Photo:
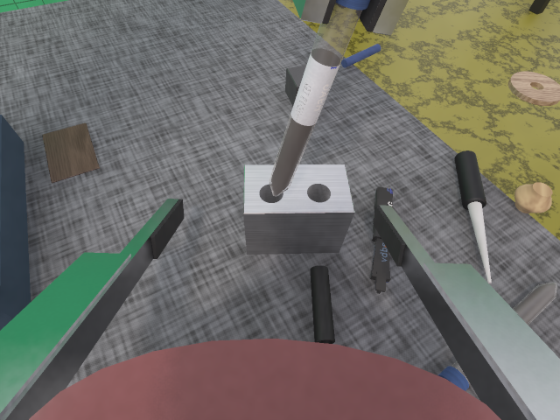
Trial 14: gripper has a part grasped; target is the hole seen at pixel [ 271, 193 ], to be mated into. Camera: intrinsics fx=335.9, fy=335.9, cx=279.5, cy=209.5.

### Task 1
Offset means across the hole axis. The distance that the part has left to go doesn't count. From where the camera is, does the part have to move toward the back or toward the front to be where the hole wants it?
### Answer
back
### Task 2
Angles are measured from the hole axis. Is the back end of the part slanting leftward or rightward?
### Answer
It slants rightward.
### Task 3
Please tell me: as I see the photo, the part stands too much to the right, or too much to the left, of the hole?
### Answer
Too much to the right
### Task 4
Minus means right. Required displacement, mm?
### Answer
1.8 mm
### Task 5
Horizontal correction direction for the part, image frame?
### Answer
left
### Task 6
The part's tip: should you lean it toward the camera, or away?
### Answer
away
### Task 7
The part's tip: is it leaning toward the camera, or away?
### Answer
toward
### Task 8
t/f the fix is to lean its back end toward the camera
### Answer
true
